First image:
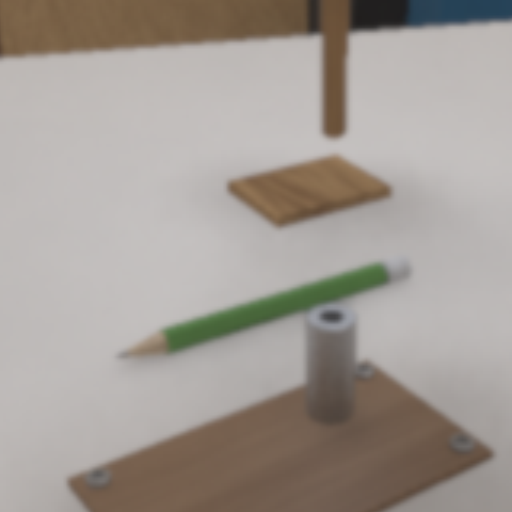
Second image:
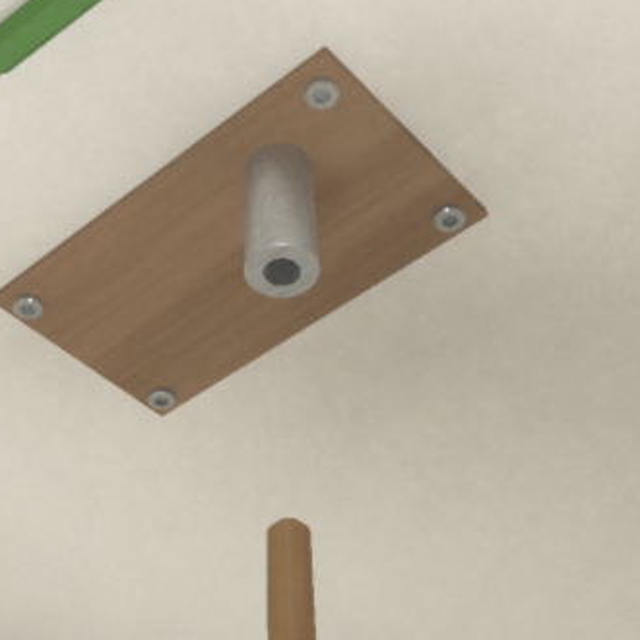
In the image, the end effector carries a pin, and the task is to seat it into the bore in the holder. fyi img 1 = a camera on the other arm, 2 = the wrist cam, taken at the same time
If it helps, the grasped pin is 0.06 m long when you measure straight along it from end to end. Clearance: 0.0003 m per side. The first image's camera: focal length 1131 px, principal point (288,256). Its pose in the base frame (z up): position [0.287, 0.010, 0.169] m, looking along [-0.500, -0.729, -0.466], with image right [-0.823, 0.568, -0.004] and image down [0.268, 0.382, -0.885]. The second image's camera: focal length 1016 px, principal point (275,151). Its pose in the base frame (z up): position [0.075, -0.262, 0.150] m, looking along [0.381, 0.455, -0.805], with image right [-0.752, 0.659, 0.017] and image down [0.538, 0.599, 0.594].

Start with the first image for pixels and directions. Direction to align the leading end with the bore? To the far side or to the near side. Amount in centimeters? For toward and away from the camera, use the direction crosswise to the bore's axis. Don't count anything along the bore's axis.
0.01 cm to the near side
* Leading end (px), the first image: (333,136)
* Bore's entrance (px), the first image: (331,316)
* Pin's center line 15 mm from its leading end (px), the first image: (334,70)
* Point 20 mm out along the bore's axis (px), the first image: (332,241)
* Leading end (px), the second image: (288,526)
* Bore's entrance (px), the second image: (281,272)
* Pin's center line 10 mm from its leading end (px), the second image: (290,602)
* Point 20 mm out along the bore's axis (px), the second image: (285,367)
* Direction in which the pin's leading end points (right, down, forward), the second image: [-0.02, -0.59, 0.80]
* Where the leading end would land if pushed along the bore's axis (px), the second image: (280,271)
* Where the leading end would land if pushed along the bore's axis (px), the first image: (330,316)
